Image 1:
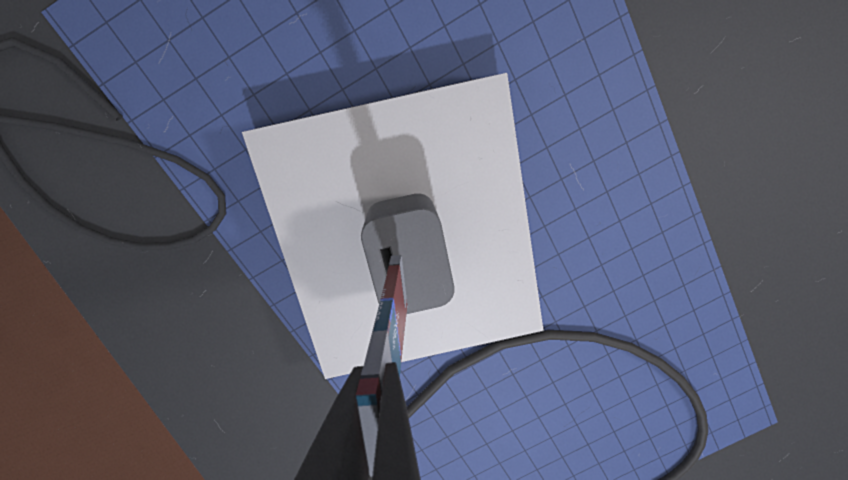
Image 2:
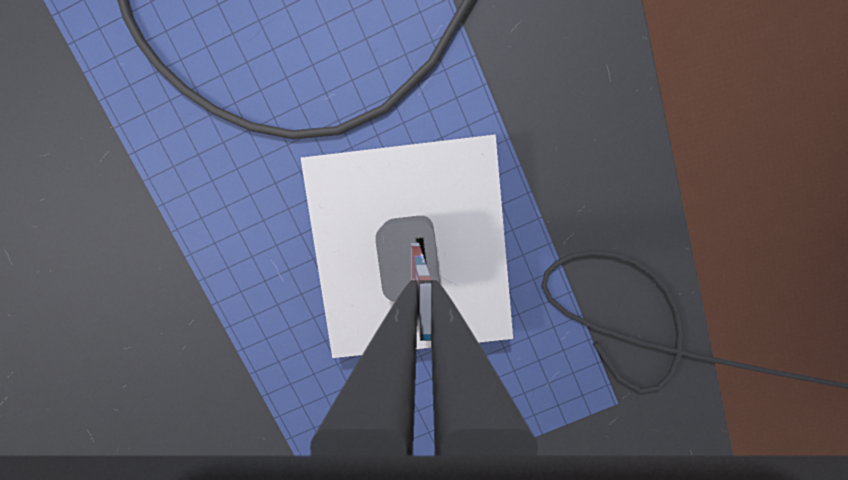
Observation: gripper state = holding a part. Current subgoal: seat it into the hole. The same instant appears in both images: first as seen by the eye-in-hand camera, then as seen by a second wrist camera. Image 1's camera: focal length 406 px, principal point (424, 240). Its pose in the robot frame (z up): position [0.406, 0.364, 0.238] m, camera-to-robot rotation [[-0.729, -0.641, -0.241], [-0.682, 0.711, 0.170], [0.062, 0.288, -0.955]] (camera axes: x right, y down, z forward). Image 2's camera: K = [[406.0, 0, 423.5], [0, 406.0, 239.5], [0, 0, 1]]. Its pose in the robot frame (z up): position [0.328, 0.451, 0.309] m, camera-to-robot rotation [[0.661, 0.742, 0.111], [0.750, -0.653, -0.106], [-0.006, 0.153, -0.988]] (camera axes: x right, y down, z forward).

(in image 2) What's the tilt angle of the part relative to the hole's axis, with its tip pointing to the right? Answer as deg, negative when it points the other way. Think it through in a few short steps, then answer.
Tip at (414, 262)
50 mm back along its center line: (419, 284)
If it were straight, that would be at (411, 285)
The difference has a component of 7.9 px to the right
At about 2.16 px/mm, that's 7.9 / 2.16 = 3.7 mm
Its rear end leans asin(3.7 / 50) = 4° that way, so its tip points to the left
=> -4

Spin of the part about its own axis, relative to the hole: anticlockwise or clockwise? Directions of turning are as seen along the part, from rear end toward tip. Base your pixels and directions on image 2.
Clockwise

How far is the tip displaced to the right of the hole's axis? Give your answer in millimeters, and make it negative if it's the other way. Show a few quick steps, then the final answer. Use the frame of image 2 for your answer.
Tip at (414, 262), hole at (422, 257)
Gap along the axis ≈ 12.6 mm
Pushed straight in, it lands at (415, 258)
Its miss has a component of 6.5 px to the left
Scale that way ≈ 1.62 px/mm
Offset = 6.5 / 1.62 = 4.0 mm
=> -4.0
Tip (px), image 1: (399, 280)
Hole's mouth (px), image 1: (391, 272)
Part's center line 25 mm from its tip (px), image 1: (395, 307)
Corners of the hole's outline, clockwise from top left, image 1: (379, 249), (389, 247), (401, 294), (392, 297)
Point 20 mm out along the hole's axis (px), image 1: (390, 290)
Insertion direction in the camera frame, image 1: [-0.06, -0.29, 0.96]
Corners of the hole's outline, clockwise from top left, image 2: (415, 238), (423, 237), (427, 275), (420, 276)
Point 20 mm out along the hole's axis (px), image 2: (421, 264)
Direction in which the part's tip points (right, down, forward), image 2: [-0.07, -0.15, 0.99]
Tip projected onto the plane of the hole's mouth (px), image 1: (399, 270)
